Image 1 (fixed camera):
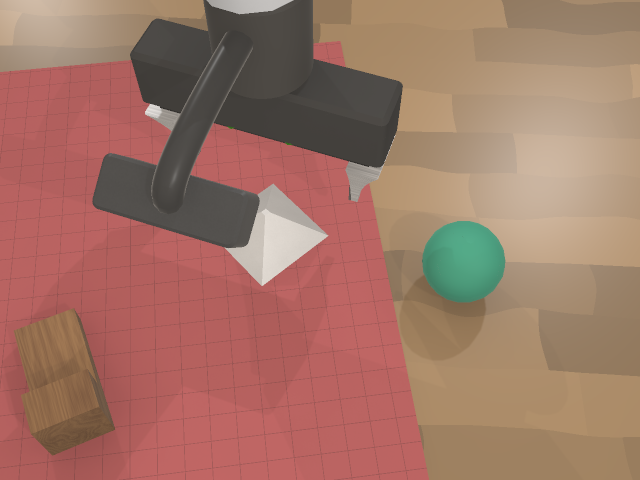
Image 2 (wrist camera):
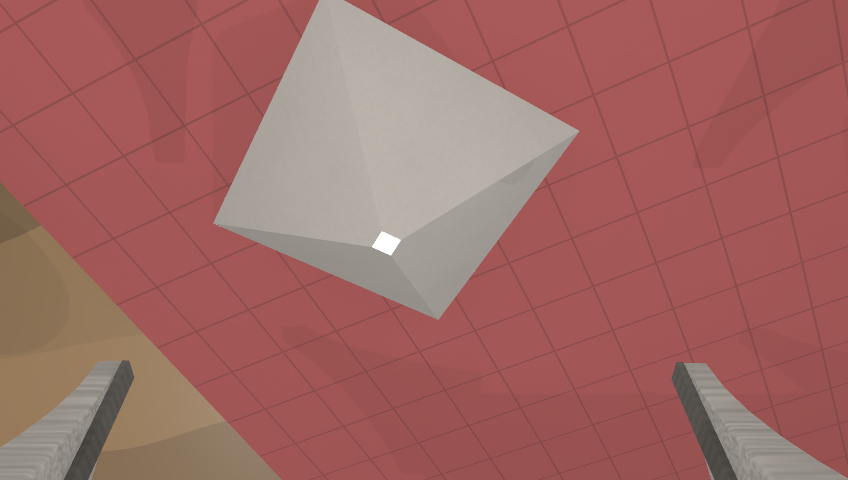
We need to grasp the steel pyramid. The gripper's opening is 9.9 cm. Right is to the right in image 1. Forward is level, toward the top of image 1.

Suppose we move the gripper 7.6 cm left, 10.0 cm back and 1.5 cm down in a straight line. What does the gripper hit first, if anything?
Nothing
